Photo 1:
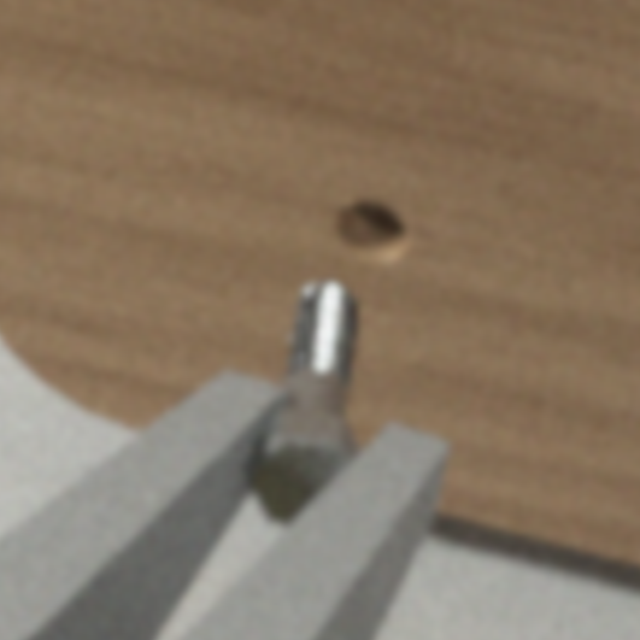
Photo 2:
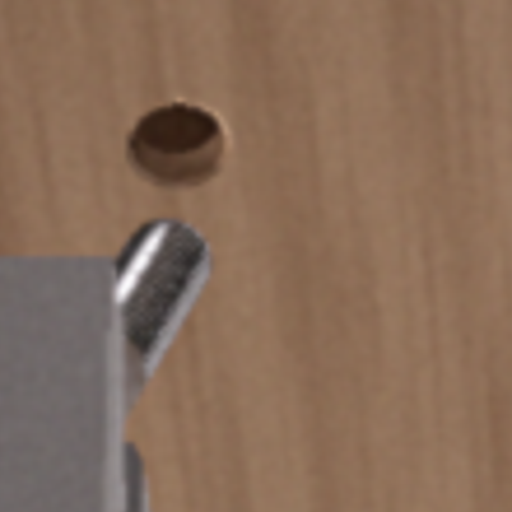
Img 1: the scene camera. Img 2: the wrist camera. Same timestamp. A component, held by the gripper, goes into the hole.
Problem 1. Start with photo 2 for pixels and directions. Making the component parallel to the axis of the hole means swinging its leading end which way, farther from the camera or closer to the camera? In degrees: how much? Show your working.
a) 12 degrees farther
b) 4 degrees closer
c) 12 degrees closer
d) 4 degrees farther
Leading end at (169, 257)
10 mm back along its center line: (119, 336)
If it were straight, that would be at (173, 370)
The difference has a component of 30.8 px closer to the camera
At about 15.6 px/mm, that's 30.8 / 15.6 = 2.0 mm
Its tail end leans asin(2.0 / 10) = 12° that way, so its leading end points farther from the camera
Answer: c

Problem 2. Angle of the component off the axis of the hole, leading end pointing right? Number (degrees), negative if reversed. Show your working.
Leading end at (169, 257)
10 mm back along its center line: (119, 336)
If it were straight, that would be at (173, 370)
The difference has a component of 52.3 px left
At about 19.82 px/mm, that's 52.3 / 19.82 = 2.6 mm
Its tail end leans asin(2.6 / 10) = 15° that way, so its leading end points right
Answer: 15
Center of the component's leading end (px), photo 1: (328, 309)
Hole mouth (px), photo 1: (371, 231)
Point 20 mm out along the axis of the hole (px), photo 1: (293, 394)
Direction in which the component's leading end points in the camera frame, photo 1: [0.16, -0.49, 0.86]
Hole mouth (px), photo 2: (178, 145)
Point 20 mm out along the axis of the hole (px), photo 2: (187, 356)
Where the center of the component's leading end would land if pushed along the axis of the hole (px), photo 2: (165, 150)
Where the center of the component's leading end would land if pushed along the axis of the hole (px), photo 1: (369, 223)

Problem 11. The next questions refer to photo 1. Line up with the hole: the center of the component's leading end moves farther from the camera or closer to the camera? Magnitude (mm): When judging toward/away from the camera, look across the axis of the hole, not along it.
Farther, 0.7 mm

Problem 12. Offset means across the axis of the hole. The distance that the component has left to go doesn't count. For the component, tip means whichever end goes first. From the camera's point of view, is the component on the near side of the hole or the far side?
The near side.
